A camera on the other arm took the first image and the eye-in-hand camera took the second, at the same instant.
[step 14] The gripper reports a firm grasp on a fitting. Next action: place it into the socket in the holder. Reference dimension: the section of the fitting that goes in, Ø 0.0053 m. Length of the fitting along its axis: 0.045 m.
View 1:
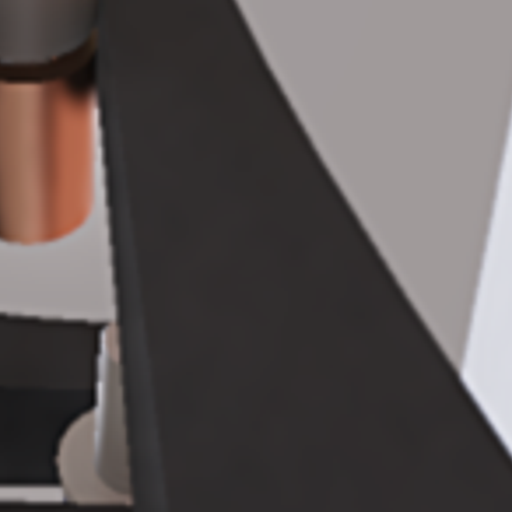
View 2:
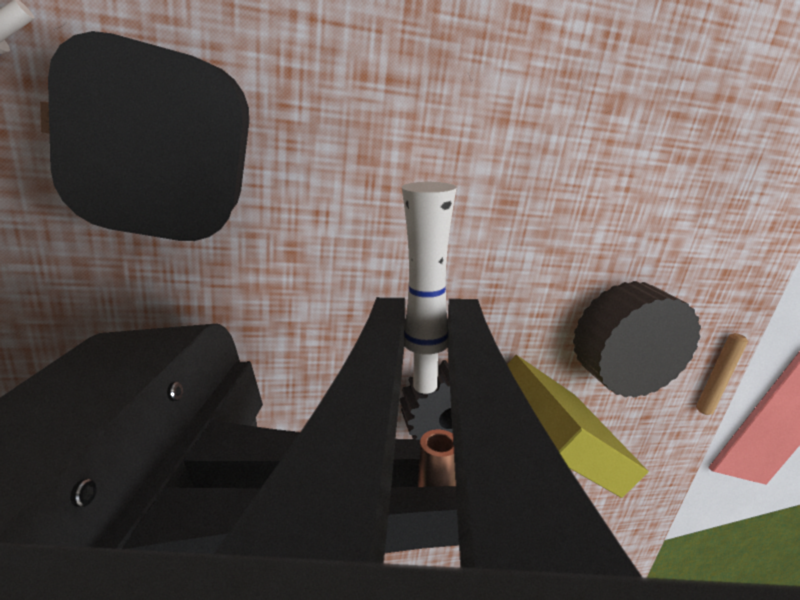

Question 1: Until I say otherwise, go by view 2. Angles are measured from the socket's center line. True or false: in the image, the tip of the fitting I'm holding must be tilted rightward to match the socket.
False
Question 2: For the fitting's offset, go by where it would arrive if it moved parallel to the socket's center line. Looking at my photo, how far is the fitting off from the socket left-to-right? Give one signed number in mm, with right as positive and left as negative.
-4.1 mm
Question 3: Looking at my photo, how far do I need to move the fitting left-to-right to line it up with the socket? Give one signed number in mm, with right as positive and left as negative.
+4.1 mm
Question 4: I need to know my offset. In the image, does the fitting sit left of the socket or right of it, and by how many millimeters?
Left of it, 4.1 mm
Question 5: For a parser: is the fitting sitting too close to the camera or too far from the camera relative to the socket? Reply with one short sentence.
It is too far from the camera.
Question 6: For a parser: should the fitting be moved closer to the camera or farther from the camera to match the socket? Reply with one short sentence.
It should be moved closer to the camera.
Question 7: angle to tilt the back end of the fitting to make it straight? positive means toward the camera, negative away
-2°
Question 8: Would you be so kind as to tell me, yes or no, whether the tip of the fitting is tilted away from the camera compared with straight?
Yes
